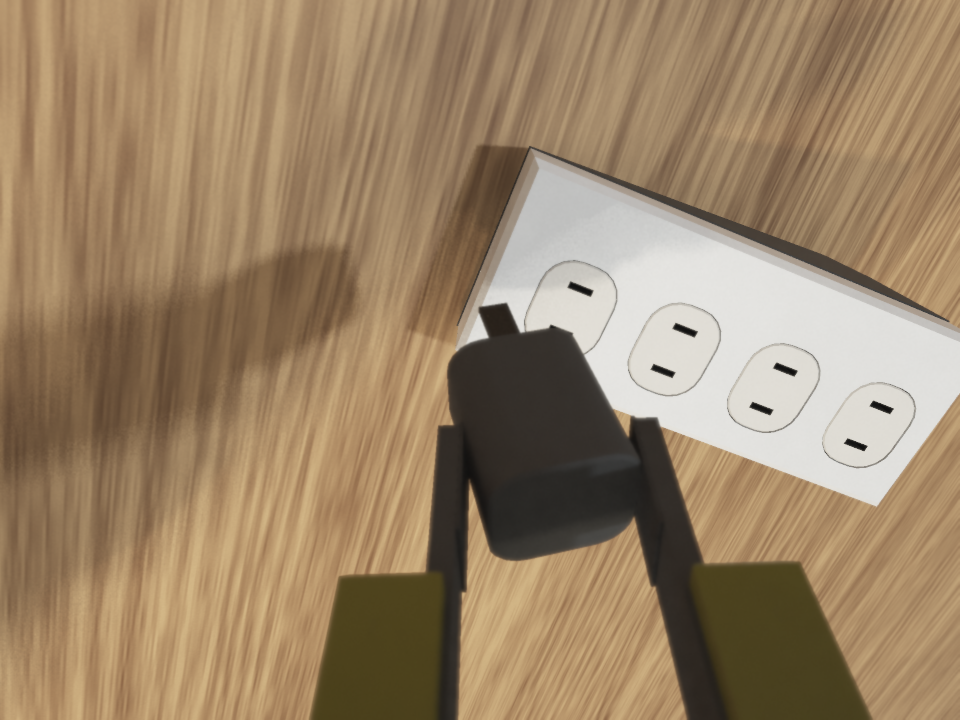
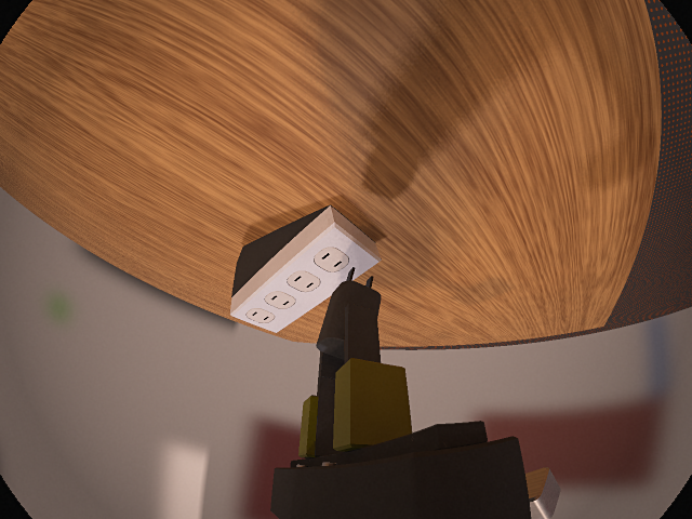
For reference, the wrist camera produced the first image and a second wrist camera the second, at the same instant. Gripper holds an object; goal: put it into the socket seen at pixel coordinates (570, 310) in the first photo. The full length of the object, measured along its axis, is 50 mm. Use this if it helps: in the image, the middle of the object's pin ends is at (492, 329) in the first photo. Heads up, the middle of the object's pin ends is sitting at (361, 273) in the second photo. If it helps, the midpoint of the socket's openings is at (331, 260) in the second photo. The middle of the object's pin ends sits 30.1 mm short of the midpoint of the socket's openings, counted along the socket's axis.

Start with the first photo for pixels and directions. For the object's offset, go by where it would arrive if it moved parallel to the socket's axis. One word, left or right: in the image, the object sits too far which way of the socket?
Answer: left
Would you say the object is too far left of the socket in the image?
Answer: Yes
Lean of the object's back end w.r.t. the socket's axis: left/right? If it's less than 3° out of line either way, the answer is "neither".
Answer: Right
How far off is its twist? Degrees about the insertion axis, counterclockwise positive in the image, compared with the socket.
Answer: +25
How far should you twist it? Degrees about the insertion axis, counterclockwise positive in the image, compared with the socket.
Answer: -25
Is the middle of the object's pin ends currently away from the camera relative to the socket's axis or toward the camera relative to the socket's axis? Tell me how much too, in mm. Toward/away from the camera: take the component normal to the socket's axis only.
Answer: Toward, 9 mm
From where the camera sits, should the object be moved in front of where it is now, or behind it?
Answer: behind
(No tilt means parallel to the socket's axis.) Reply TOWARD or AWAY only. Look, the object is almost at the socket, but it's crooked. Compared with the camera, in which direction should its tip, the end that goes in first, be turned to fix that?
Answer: AWAY
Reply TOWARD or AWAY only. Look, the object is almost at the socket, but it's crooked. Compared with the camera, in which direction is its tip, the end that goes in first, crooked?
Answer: TOWARD
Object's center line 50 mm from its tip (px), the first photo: (565, 511)
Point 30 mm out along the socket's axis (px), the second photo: (338, 292)
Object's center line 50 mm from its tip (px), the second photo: (342, 350)
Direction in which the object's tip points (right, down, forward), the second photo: [0.22, -0.74, 0.63]
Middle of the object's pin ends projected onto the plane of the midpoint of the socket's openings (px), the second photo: (351, 241)
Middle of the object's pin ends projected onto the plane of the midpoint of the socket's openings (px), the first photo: (492, 289)
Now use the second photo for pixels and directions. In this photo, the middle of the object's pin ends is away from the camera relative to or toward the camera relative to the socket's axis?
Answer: Toward
